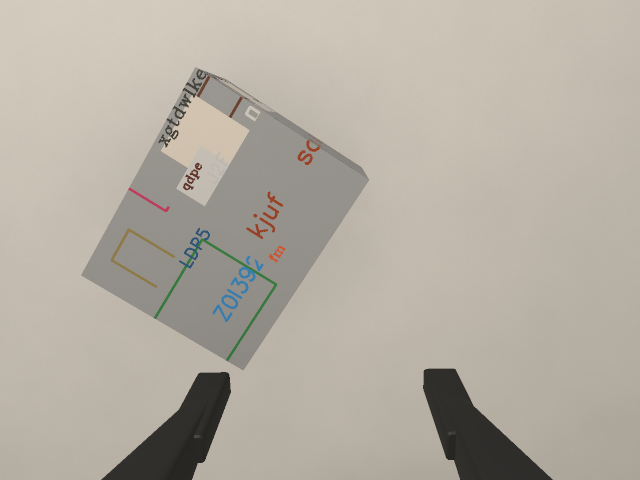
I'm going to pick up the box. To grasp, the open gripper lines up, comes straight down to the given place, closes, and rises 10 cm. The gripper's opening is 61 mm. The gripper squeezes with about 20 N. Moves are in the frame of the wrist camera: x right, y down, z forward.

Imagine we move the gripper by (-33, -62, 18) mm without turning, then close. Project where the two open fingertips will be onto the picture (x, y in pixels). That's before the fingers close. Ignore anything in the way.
(146, 194) and (319, 189)

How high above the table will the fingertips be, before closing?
17 mm

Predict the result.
A finger hits the box on the way in.

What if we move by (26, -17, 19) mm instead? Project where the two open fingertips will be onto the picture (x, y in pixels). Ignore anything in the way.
(311, 321) and (484, 318)
